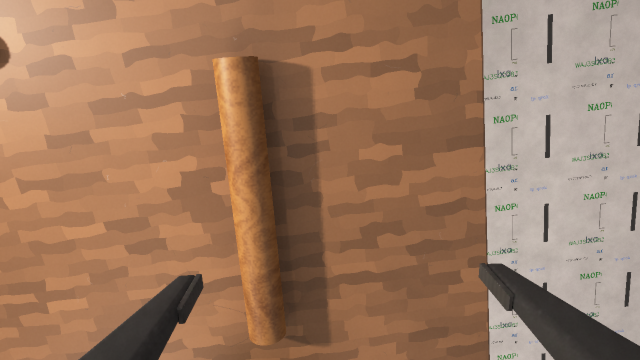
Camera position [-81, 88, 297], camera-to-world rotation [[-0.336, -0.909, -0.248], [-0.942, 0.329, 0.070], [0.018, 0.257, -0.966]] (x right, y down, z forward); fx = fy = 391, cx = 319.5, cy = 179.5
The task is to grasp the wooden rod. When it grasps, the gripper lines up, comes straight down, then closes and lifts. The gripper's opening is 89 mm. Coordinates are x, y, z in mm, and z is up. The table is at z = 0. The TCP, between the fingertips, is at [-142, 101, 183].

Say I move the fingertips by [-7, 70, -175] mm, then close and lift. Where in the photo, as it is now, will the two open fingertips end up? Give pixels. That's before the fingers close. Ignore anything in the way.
[184, 201] and [299, 197]

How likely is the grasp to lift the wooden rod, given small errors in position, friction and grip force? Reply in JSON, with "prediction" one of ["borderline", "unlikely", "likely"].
{"prediction": "likely"}
